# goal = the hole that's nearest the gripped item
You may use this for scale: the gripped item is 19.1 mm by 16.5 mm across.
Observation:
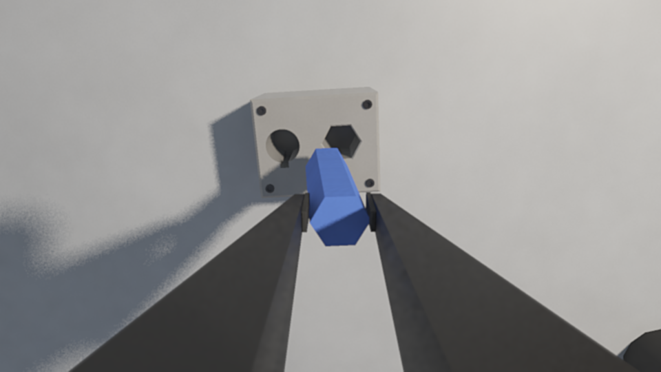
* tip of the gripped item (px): [326, 165]
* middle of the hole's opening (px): [341, 142]
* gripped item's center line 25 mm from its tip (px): [330, 182]
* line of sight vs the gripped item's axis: 16 deg
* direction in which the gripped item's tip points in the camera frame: [-0.08, -0.32, 0.95]
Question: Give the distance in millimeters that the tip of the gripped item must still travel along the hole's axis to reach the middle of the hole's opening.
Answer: Can't tell exactly when looking along the axis: probably 3 to 24 mm. A look from the side would help.
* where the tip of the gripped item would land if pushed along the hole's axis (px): [326, 156]
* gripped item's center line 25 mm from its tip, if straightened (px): [325, 180]
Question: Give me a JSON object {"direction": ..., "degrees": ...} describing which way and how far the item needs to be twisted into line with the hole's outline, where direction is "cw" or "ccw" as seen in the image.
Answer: {"direction": "ccw", "degrees": 3}
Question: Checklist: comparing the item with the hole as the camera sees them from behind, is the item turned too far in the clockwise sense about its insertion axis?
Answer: Yes
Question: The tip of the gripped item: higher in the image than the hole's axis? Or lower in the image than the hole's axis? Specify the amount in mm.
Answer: 7 mm lower
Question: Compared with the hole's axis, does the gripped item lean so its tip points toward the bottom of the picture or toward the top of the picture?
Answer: up
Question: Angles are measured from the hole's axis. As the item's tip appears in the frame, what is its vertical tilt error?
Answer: Tip tilted up
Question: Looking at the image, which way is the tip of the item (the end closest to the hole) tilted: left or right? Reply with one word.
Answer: left
